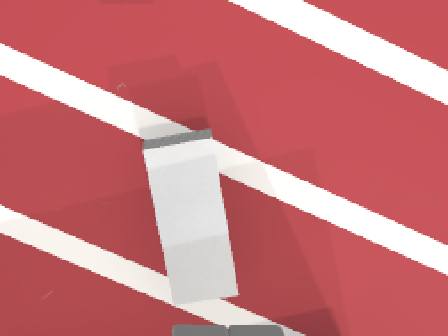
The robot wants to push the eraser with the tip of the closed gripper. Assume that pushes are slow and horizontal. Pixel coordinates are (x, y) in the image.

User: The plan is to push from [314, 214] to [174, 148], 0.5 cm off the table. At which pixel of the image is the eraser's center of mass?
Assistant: [191, 218]

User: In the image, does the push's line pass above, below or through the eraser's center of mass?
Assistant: Above it

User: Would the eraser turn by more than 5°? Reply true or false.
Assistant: true
